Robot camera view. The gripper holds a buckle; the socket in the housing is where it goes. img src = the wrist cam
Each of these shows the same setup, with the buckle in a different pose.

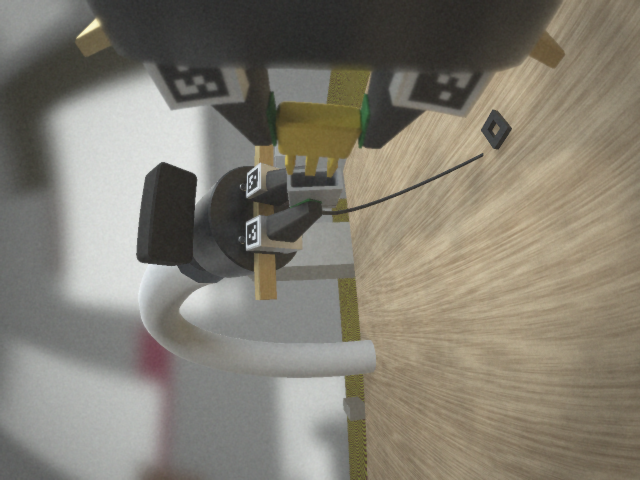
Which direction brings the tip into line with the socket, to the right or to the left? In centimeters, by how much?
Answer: Right, 0.2 cm
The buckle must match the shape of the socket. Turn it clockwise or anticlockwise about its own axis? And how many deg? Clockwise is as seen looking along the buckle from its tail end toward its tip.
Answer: Anticlockwise, 5°
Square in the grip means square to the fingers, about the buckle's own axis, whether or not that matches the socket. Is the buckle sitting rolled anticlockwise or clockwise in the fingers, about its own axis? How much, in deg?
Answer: 0°
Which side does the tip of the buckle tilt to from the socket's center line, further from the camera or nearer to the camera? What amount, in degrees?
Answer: Further, 4°
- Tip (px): (310, 169)
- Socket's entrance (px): (314, 179)

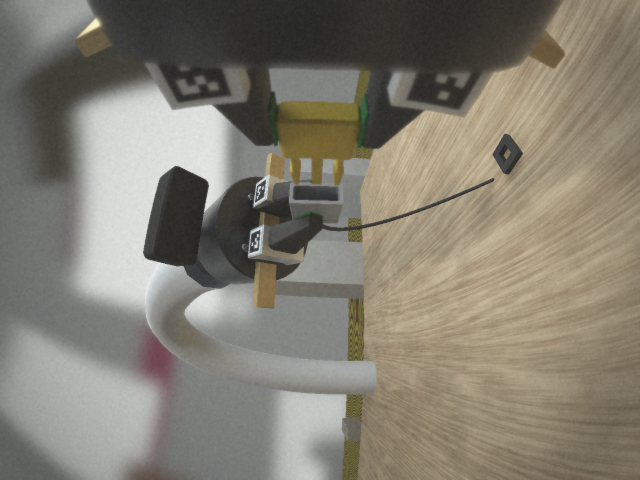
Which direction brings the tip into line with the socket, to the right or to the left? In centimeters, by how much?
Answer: 0.0 cm
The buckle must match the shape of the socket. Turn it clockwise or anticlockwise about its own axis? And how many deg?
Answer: 0°
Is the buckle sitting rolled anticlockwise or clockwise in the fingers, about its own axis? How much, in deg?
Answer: 0°
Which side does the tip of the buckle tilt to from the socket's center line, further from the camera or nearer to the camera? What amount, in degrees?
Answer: 0°
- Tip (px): (316, 178)
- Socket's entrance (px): (316, 193)

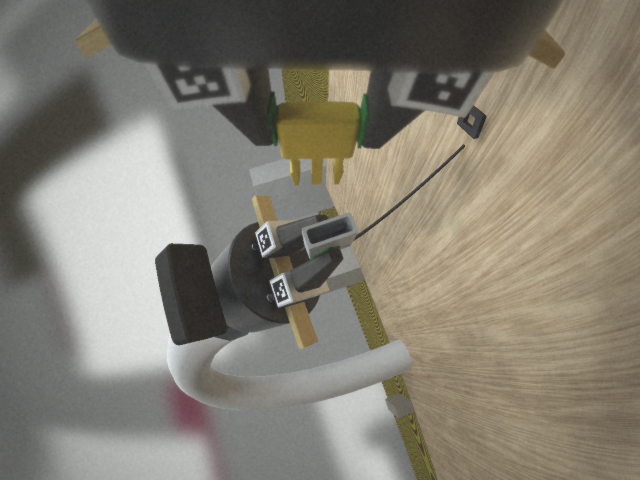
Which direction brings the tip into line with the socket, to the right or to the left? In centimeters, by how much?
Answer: Right, 0.8 cm
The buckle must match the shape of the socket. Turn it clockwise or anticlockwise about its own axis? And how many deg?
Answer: Anticlockwise, 18°
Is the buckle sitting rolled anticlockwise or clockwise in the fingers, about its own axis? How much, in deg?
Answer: Anticlockwise, 3°
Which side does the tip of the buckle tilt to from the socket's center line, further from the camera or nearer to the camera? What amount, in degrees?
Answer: 0°
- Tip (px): (316, 178)
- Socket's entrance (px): (330, 230)

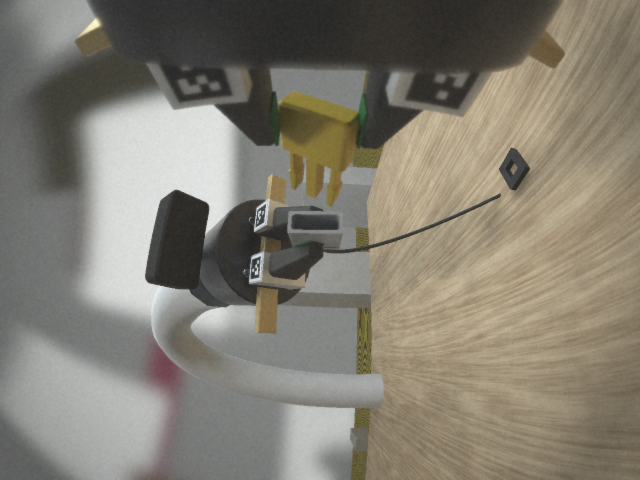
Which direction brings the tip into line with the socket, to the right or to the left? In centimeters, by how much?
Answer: 0.0 cm
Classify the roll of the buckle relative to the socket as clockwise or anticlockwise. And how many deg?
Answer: Clockwise, 29°
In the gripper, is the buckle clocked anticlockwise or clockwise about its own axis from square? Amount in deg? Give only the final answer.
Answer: Clockwise, 29°
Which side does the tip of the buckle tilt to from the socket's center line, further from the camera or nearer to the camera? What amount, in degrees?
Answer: Nearer, 11°
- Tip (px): (314, 192)
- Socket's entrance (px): (315, 222)

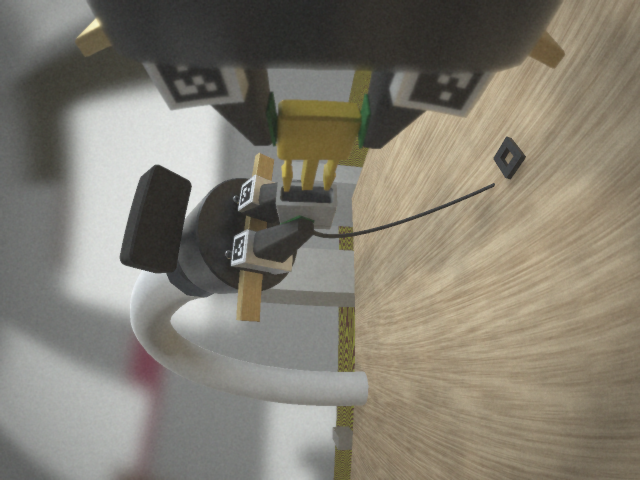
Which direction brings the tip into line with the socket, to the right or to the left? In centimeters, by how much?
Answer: 0.0 cm
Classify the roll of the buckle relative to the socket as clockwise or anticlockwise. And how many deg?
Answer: Anticlockwise, 7°
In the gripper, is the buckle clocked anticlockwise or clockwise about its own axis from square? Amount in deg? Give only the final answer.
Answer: Anticlockwise, 8°
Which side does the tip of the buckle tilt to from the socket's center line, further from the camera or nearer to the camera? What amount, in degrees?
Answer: Nearer, 4°
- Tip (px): (306, 184)
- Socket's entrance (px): (306, 194)

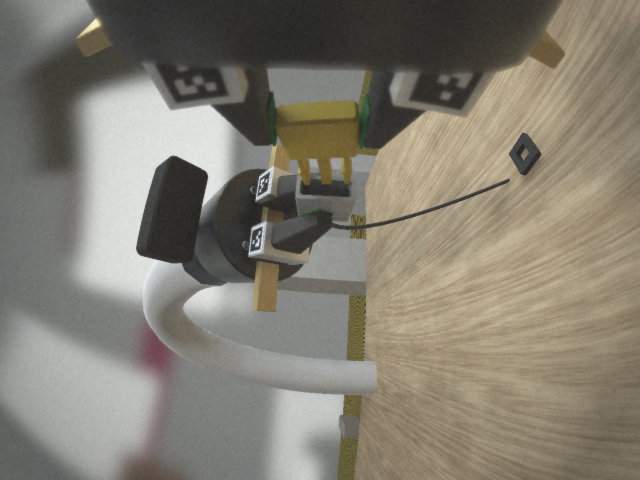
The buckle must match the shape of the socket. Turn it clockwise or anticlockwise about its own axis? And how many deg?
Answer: Clockwise, 2°
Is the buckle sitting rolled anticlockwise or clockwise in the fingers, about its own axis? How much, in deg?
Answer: 0°
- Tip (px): (327, 177)
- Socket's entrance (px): (326, 187)

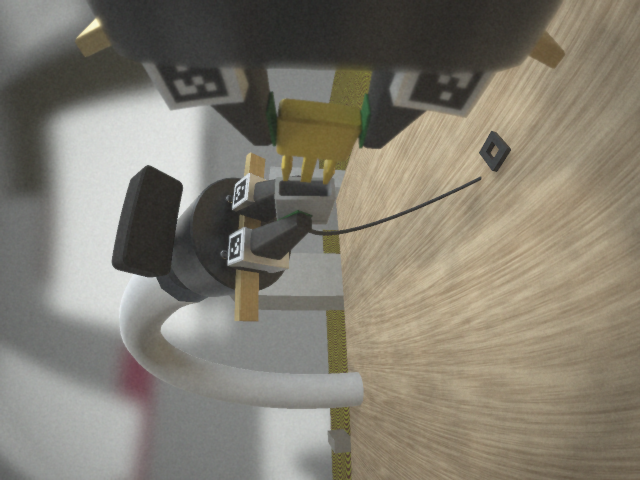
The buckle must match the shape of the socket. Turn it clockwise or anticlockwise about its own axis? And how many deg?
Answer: Anticlockwise, 3°
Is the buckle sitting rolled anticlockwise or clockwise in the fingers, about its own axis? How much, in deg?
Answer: 0°
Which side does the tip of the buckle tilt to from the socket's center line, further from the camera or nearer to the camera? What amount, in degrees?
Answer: Further, 5°
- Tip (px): (305, 176)
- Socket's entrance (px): (305, 188)

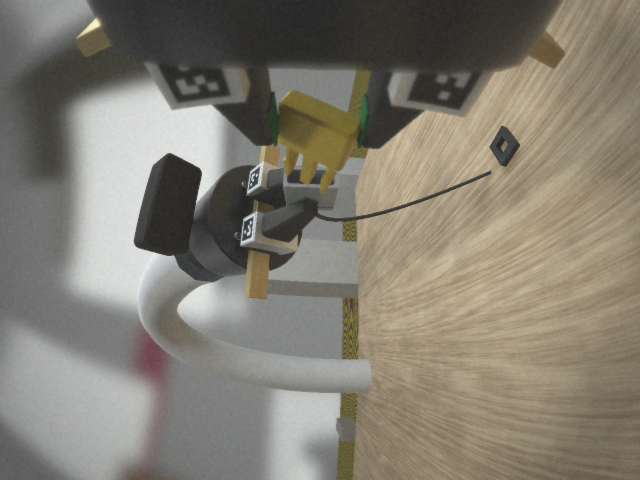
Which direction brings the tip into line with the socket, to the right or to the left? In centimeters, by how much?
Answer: Right, 0.2 cm
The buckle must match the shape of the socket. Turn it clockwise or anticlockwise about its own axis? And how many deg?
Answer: Anticlockwise, 26°
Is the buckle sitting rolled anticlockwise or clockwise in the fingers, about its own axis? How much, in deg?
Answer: Clockwise, 26°
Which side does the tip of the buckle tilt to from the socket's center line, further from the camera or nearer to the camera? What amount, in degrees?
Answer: 0°
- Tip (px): (307, 177)
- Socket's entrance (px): (311, 176)
